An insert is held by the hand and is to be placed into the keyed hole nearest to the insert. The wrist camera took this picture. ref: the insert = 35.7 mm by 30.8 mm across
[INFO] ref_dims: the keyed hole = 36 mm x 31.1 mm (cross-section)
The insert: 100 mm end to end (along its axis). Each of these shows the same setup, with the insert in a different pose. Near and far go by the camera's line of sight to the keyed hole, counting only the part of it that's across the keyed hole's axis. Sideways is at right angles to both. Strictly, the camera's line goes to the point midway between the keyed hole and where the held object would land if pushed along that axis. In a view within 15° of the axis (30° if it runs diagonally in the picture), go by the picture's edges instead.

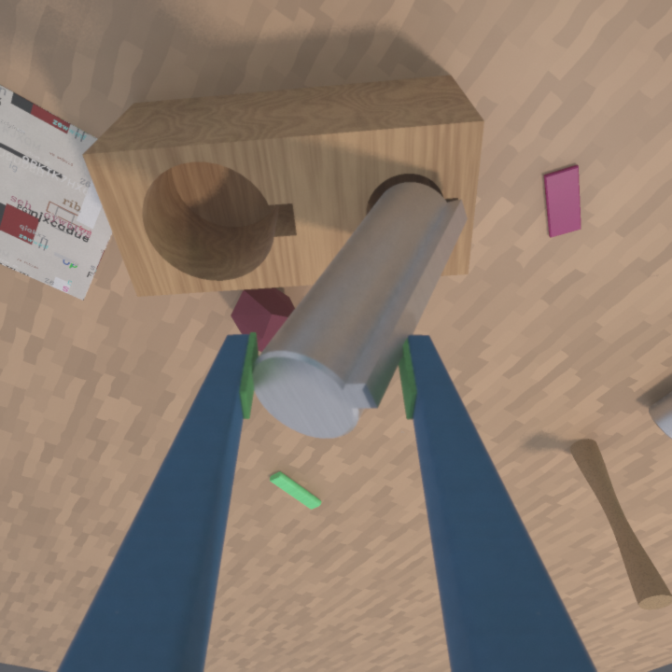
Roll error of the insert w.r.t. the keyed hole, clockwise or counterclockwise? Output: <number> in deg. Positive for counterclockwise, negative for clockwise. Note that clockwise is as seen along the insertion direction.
20
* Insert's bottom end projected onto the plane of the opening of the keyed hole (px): (412, 211)

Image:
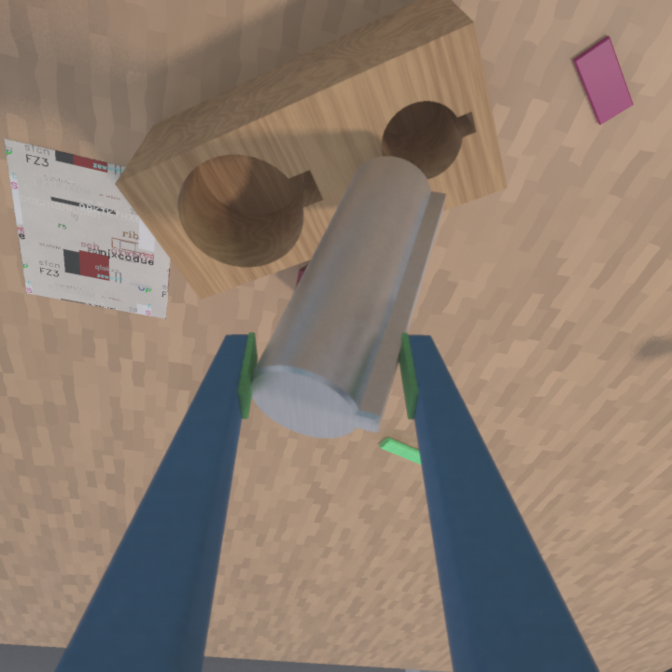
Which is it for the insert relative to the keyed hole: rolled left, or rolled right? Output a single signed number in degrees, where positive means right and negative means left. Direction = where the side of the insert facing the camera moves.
23
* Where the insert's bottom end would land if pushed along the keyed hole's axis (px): (386, 173)

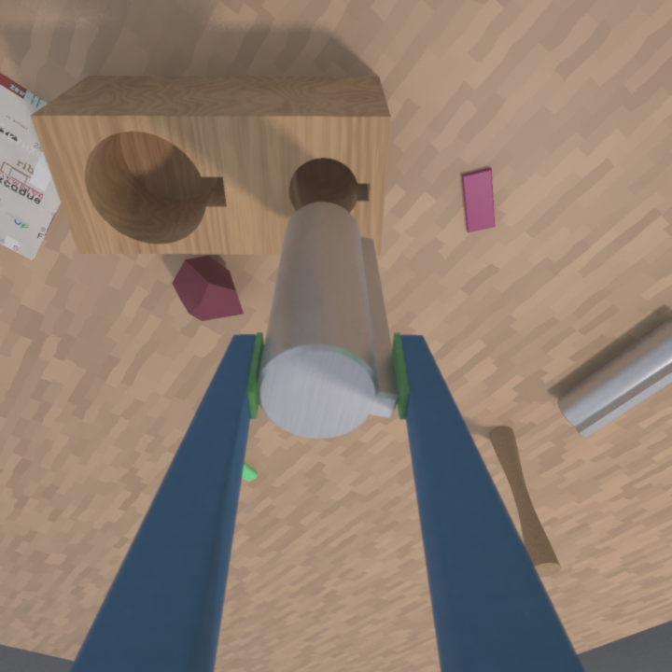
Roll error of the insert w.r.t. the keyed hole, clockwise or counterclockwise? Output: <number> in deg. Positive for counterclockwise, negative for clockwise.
-11
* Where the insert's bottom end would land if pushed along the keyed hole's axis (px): (323, 205)

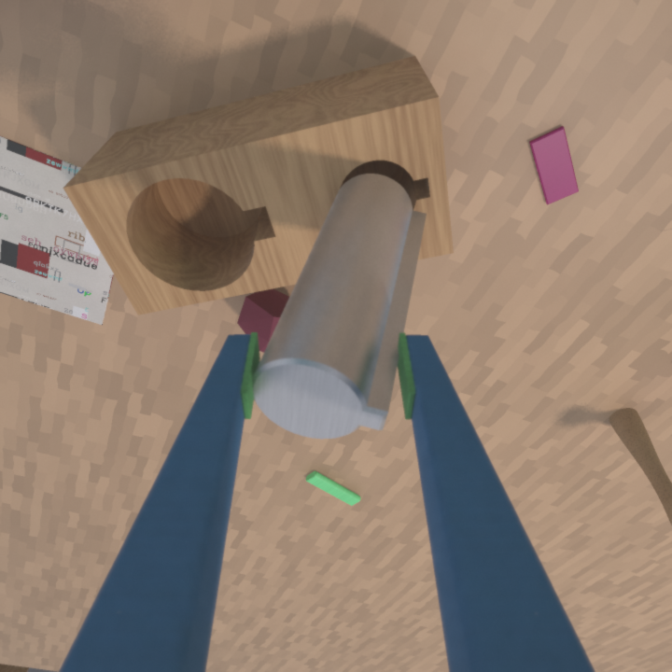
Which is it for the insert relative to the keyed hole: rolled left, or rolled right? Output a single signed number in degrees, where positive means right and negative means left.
20
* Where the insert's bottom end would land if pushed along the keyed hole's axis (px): (372, 203)

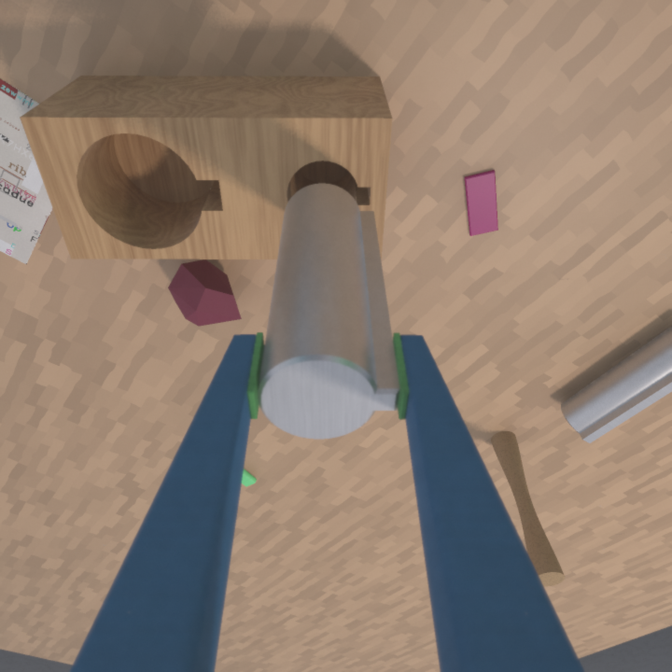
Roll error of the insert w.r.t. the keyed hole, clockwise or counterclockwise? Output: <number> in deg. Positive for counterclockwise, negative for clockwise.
0
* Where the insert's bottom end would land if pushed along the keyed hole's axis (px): (322, 196)

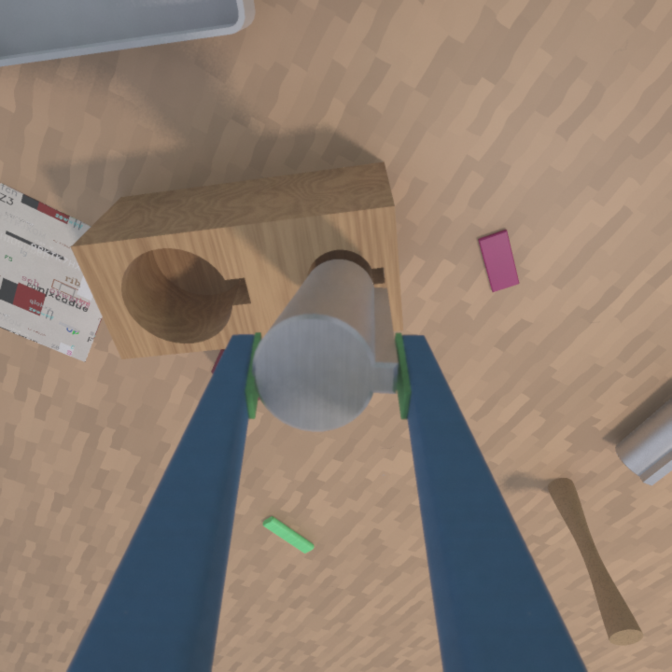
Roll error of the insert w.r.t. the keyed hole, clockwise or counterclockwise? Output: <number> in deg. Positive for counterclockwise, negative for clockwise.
-8
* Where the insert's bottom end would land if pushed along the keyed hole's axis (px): (339, 272)

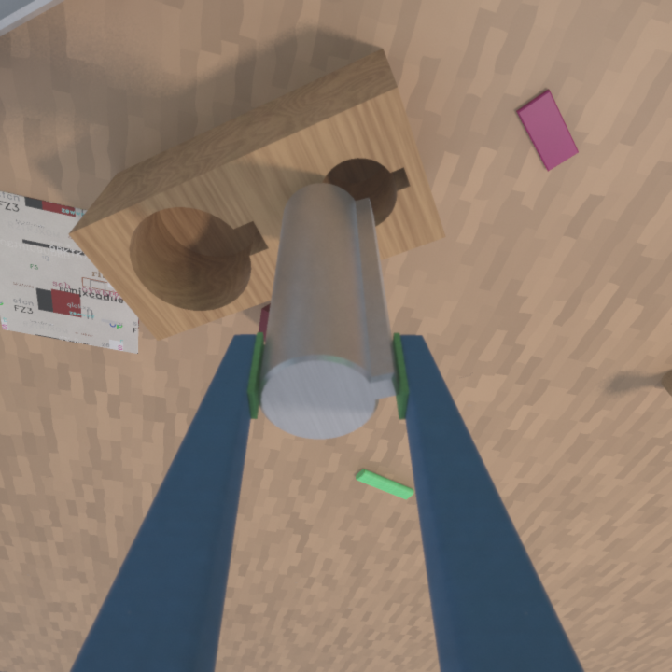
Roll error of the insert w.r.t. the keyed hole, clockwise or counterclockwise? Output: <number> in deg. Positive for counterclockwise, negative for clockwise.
-7
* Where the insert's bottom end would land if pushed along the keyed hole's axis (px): (321, 211)

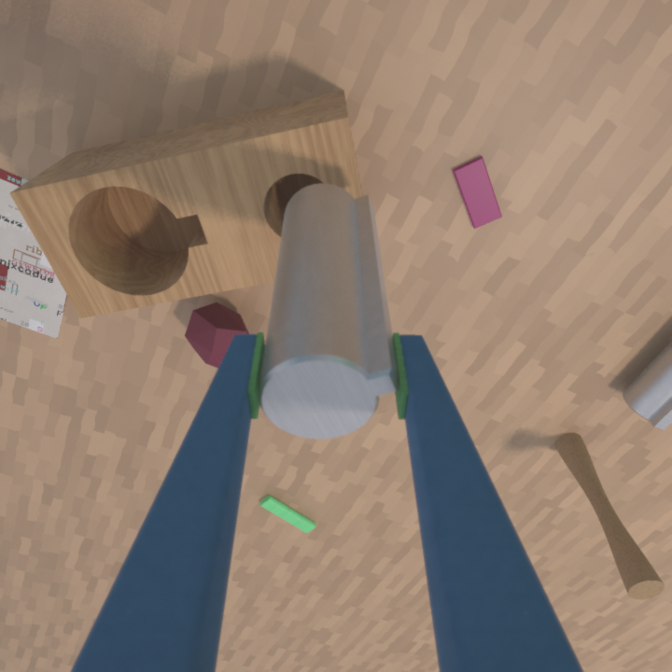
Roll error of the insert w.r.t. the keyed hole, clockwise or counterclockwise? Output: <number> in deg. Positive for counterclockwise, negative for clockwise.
9
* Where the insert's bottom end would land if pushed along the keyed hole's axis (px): (323, 203)
